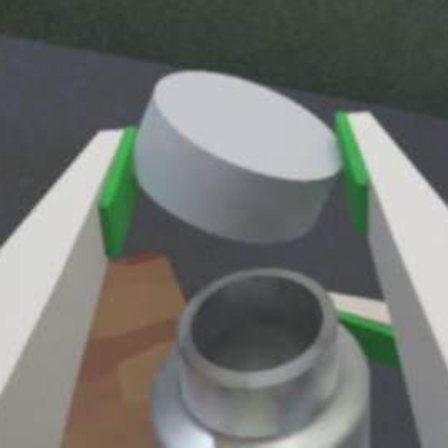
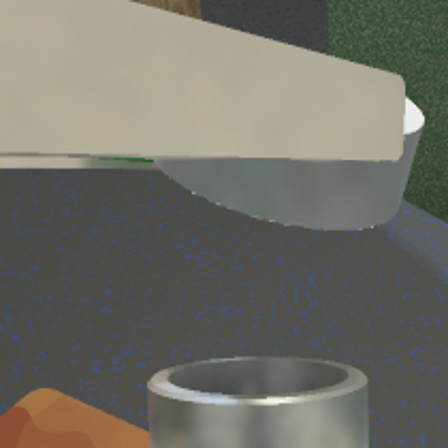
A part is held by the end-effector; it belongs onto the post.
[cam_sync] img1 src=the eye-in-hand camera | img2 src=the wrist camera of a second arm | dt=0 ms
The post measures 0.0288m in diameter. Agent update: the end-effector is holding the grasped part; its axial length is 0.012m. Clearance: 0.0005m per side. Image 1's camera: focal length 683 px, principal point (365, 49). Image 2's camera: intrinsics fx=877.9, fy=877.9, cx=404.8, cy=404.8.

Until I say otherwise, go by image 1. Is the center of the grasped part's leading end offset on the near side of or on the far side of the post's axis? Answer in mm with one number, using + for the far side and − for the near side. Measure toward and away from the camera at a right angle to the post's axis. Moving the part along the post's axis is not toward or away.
+5.5

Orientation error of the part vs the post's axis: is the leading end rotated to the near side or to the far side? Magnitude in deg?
1° to the near side

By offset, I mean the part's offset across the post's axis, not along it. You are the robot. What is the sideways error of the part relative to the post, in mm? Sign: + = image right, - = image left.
-3.7 mm

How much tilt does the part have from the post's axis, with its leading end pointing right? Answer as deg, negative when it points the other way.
-25

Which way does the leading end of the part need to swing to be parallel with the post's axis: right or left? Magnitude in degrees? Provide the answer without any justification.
25° right
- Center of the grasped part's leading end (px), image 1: (226, 181)
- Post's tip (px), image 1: (257, 319)
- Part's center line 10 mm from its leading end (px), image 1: (248, 131)
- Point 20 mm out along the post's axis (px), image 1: (252, 226)
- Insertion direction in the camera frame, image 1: [-0.01, 0.93, 0.37]
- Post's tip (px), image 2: (259, 375)
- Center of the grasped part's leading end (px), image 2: (277, 173)
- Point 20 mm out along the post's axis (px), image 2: (255, 221)
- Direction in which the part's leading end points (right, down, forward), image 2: [-0.27, 0.81, 0.52]
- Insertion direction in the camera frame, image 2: [-0.01, 0.97, 0.23]
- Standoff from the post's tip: 26.0 mm
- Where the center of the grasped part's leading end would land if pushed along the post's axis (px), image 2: (281, 366)
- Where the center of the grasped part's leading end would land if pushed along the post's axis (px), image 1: (235, 301)

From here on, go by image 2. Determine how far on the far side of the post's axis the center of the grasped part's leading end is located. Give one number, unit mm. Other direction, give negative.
+5.9

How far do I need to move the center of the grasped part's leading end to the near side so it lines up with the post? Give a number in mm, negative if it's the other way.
+5.9

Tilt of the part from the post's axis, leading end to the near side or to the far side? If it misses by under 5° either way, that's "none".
Far side

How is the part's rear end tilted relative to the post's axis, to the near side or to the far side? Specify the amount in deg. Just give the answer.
22° to the near side
